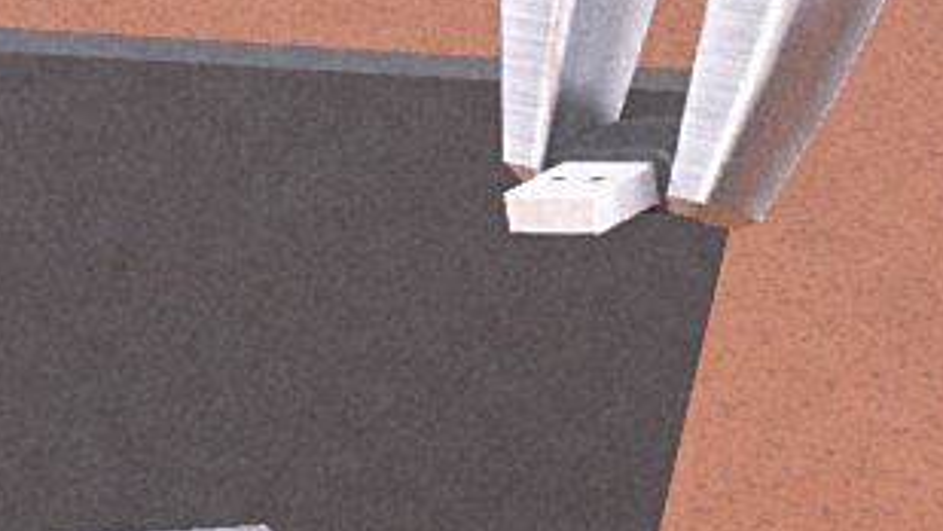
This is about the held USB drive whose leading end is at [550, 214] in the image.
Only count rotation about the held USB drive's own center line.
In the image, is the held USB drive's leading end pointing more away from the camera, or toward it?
Toward

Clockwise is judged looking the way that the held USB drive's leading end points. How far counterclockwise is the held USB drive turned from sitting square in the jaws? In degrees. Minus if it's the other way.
-8

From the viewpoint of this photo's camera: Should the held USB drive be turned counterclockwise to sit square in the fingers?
No

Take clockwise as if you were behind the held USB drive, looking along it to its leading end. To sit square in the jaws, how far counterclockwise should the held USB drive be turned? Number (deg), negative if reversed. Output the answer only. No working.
8
